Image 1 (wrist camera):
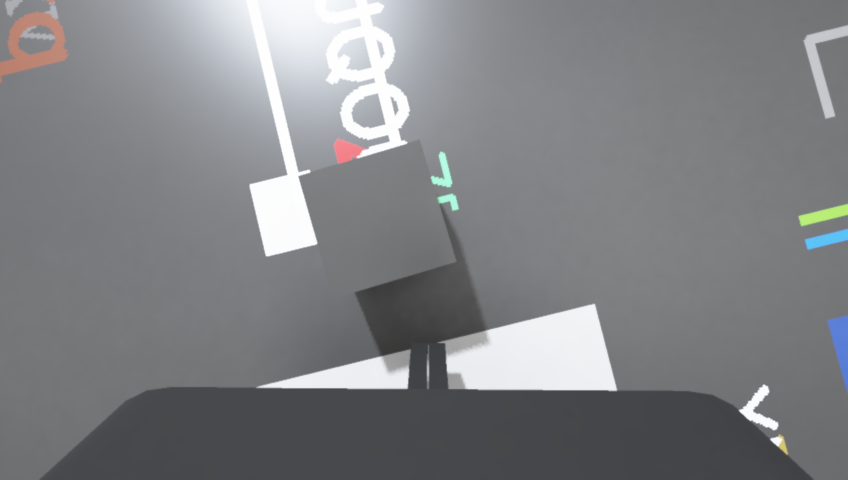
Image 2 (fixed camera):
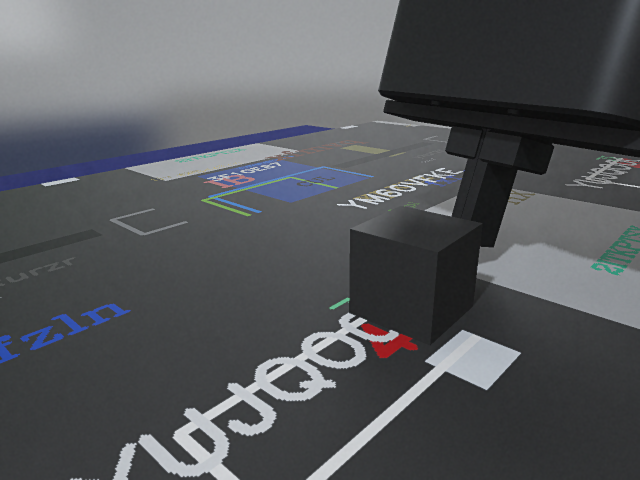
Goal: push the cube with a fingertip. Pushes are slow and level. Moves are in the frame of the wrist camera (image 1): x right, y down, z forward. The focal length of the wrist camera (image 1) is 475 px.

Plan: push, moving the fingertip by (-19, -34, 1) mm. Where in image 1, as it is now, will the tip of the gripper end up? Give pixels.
(359, 250)

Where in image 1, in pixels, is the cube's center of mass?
(382, 223)

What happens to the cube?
It slides, and turns clockwise by about 30° (seen from above).
